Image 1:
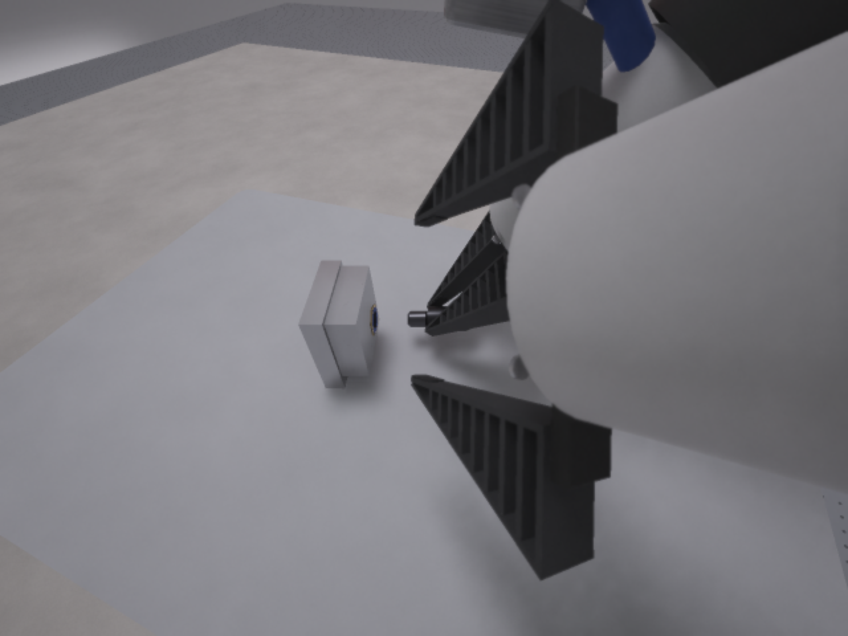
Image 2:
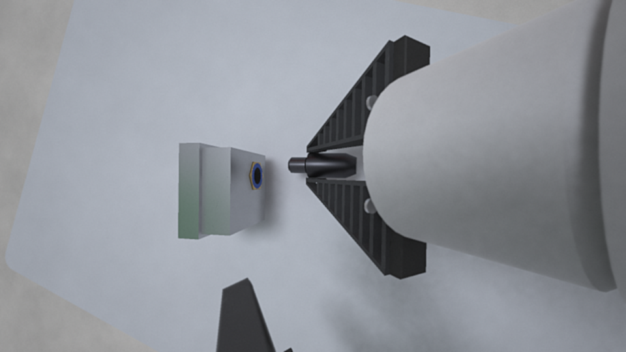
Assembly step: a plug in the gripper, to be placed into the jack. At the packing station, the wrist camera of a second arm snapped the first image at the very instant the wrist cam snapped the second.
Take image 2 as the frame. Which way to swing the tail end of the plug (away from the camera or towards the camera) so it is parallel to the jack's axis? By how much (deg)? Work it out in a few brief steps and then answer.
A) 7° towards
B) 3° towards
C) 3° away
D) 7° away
If it were straight, the plug would be seen about 74° from end-on
It's seen about 71° from end-on
Its tail end leans 74 - 71 = 3° towards the camera, so its tip points away from the camera
=> C

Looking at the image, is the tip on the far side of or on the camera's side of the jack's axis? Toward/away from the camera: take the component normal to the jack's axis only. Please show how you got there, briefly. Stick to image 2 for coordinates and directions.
Image 2: tip at (289, 165), jack at (257, 175)
Image 1: tip at (408, 319), jack at (375, 319)
Let g be the gap along the axis, d the offset away from image 2's camera, and s the offset downward in image 2
s ≈ -7.4 mm
In image 2 it looks 21.8 mm out along the axis: 0.91 g + 0.4 d + 0.01 s = 21.8
In image 1 it looks -0.6 mm across the axis (down is positive): 0.64 d + 0.76 s = -0.6
Solving: g = 20.6 mm, d = 7.9 mm
=> Far side

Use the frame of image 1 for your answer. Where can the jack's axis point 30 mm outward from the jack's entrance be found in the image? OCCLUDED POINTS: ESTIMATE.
(421, 320)

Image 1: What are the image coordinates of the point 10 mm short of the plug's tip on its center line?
(422, 319)

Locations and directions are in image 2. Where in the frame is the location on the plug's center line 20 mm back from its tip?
(317, 165)

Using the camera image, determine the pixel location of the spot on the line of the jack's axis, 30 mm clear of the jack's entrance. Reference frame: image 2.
(300, 176)

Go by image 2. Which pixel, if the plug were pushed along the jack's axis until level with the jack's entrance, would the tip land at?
(262, 165)

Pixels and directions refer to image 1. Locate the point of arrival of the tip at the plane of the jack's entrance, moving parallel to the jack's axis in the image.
(378, 319)
